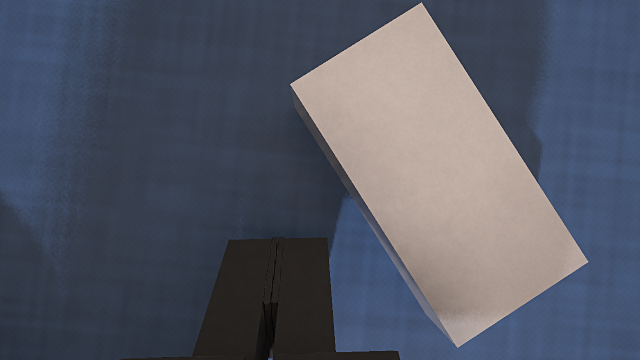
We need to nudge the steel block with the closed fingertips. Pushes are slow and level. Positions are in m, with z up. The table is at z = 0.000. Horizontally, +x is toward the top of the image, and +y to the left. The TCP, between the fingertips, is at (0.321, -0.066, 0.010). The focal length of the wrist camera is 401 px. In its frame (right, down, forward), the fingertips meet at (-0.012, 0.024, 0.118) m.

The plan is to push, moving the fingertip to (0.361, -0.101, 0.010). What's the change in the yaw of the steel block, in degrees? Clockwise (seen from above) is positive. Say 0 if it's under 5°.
31

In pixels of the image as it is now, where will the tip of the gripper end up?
(399, 128)

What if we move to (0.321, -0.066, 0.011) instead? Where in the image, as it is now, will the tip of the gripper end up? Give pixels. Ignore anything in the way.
(280, 262)

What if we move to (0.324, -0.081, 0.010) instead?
(332, 252)

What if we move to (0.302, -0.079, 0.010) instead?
(323, 328)

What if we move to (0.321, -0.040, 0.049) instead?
(131, 297)

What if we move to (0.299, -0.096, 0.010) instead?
(383, 337)
